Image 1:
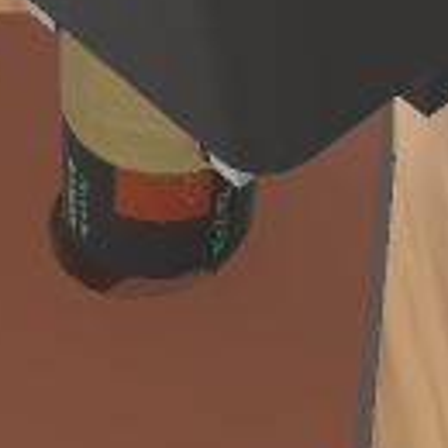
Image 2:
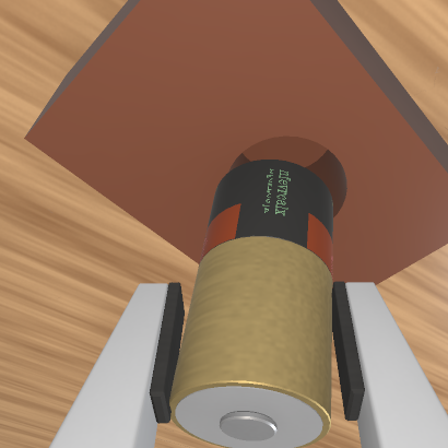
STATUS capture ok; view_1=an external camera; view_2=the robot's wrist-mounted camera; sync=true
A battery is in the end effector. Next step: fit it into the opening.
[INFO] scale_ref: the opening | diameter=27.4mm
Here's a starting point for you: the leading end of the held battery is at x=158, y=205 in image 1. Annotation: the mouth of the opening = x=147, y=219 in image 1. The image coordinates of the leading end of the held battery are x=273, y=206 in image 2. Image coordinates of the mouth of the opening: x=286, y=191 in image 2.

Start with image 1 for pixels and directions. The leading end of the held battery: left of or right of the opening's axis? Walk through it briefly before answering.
Leading end at x=158, y=205, opening at x=147, y=219
Gap along the axis ≈ 5.3 mm
Pushed straight in, it lands at x=162, y=230
Its miss has a component of 12.6 px right
Scale that way ≈ 7.29 px/mm
Offset = 12.6 / 7.29 = 1.7 mm
Answer: Right
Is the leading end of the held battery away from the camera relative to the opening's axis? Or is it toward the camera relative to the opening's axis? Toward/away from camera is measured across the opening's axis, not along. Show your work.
Image 1: leading end at x=158, y=205, opening at x=147, y=219
Image 2: leading end at x=273, y=206, opening at x=286, y=191
Let g be the gap along the axis, d the offset away from image 1's camera, and s the offset to the right in image 1
s ≈ 1.7 mm
In image 1 it looks 1.6 mm out along the axis: 0.63 g + 0.77 d = 1.6
In image 2 it looks -2.9 mm across the axis (right is positive): 0.82 d - 0.57 s = -2.9
Solving: g = 5.4 mm, d = -2.4 mm
Answer: Toward
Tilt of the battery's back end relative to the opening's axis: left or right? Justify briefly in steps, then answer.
Leading end at x=158, y=205
10 mm back along its center line: x=160, y=157
If it were straight, that would be at x=149, y=158
The difference has a component of 10.6 px right
At about 7.61 px/mm, that's 10.6 / 7.61 = 1.4 mm
Its back end leans asin(1.4 / 10) = 8° that way, so its leading end points left
Answer: Right
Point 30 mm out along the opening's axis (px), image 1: x=121, y=72
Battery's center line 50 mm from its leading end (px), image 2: x=248, y=422
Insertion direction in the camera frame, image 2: [-0.01, -0.70, 0.72]
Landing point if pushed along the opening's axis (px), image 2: x=273, y=192
